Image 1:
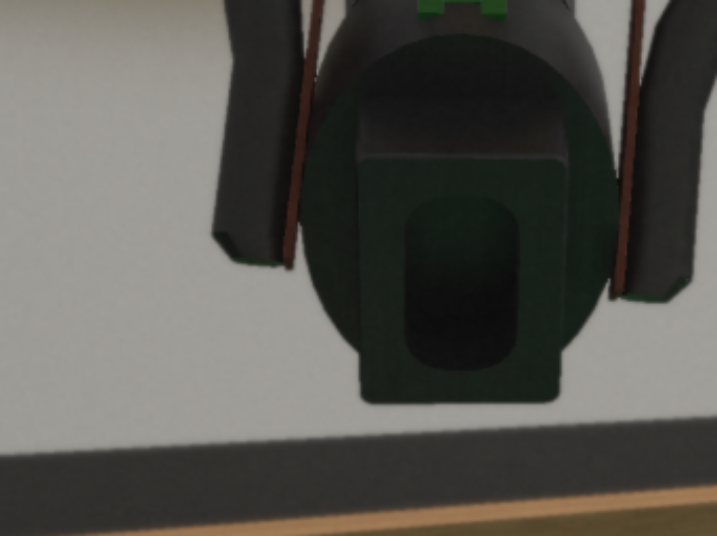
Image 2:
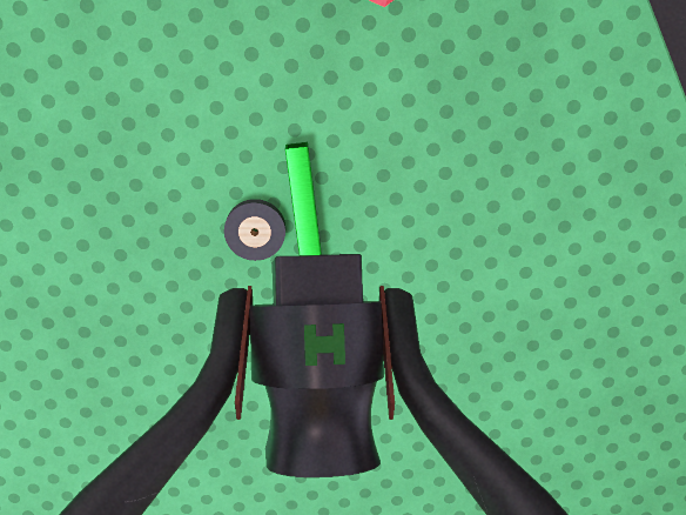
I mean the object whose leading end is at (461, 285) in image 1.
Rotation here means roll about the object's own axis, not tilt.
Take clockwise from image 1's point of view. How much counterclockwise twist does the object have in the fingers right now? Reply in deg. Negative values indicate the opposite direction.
5
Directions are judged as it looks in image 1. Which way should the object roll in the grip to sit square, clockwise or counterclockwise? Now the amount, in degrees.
5° clockwise
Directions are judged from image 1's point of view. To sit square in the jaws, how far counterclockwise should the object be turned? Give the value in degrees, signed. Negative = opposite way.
-5
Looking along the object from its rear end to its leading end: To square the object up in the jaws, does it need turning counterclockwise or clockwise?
counterclockwise
